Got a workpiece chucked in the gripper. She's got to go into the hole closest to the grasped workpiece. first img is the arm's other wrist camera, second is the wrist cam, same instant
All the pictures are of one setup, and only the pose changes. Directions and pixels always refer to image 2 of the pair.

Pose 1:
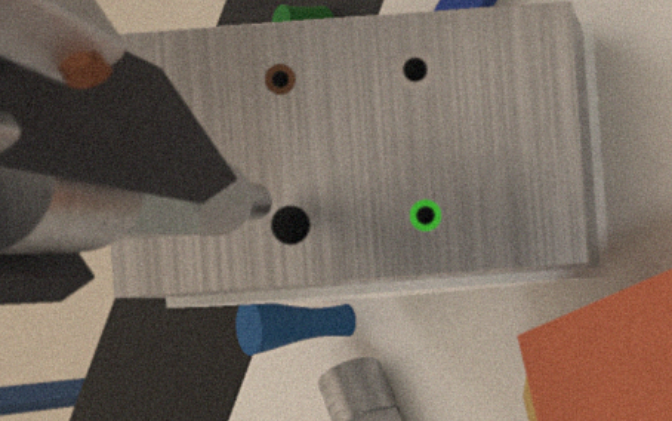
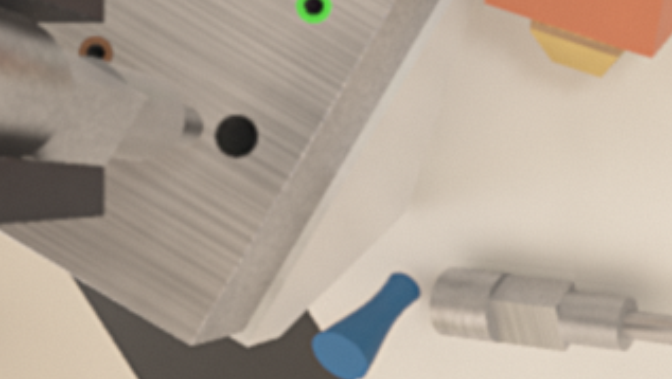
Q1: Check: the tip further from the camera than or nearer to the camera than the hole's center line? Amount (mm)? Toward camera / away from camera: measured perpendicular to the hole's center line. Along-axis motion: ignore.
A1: 5 mm further
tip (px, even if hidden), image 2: (182, 126)
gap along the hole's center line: 14 mm

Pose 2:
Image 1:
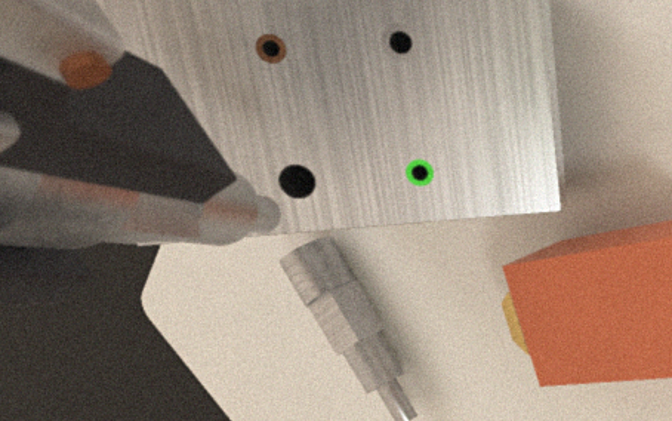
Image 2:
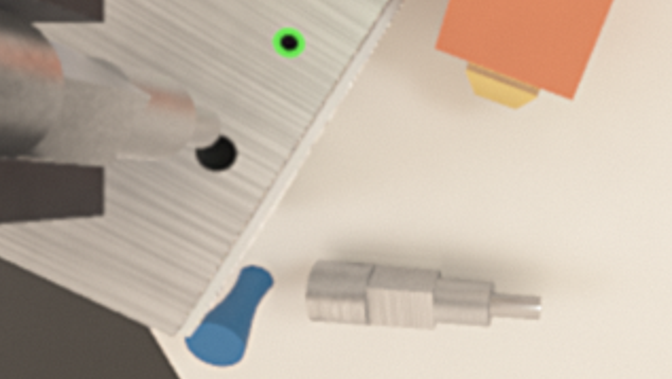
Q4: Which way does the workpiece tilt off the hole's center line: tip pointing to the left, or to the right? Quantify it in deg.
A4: 22° right
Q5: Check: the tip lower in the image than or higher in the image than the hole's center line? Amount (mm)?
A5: 4 mm higher
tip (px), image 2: (201, 126)
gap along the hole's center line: 46 mm

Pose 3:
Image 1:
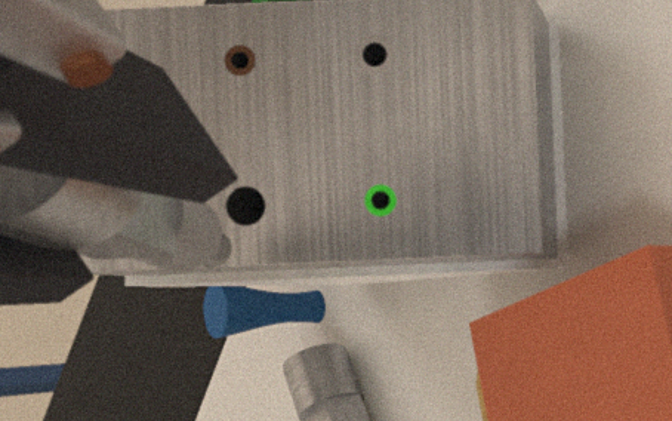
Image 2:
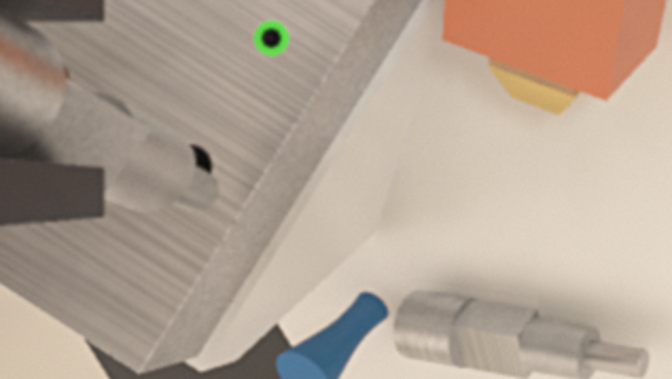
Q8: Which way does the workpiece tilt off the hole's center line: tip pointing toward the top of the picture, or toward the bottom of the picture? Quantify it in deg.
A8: 13° down
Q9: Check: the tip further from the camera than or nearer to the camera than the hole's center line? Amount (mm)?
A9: 10 mm nearer
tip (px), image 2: (199, 192)
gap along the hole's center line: 15 mm

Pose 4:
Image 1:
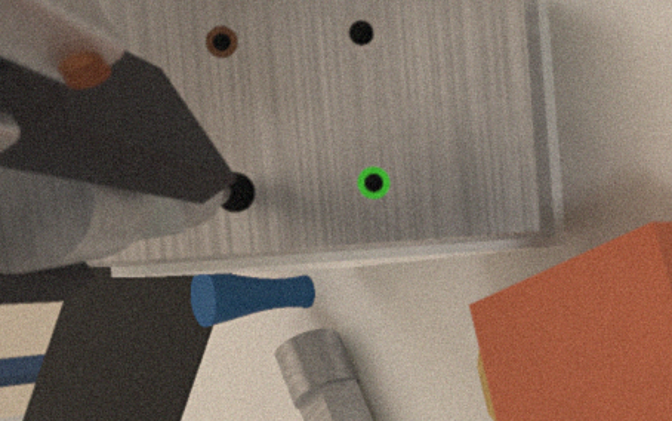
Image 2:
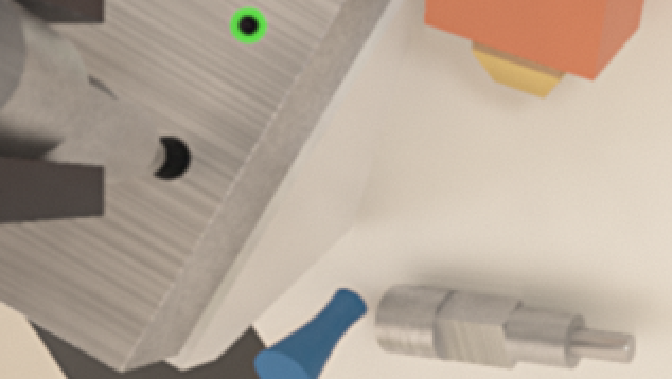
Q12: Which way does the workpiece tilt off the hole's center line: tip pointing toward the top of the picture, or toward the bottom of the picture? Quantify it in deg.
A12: 7° down
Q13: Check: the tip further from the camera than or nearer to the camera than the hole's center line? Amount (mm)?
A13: 0 mm
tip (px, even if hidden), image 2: (142, 155)
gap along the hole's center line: 11 mm

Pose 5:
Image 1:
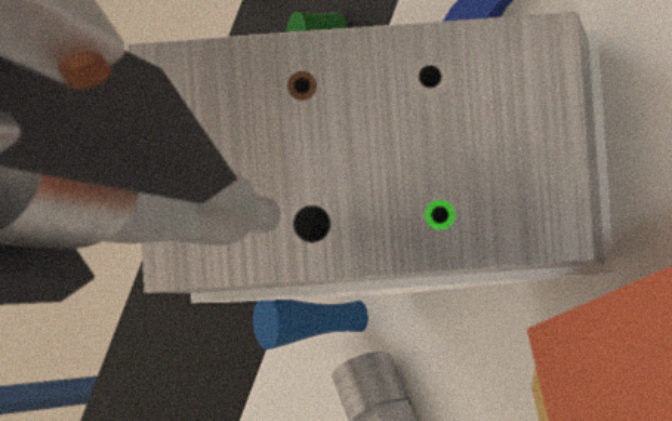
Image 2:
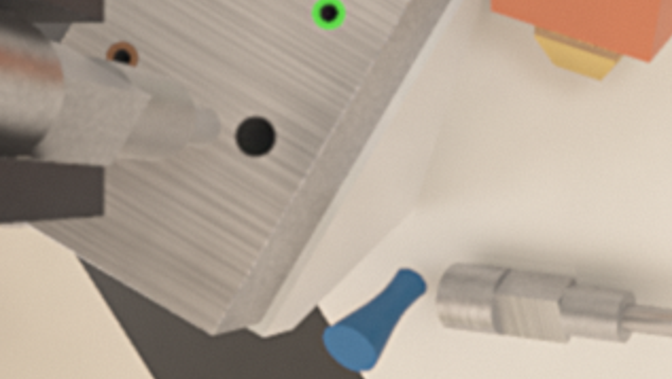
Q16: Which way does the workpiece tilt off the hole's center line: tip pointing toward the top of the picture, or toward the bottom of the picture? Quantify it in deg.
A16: 0°
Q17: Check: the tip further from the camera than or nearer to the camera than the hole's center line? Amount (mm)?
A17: 0 mm
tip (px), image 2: (201, 126)
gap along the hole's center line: 25 mm
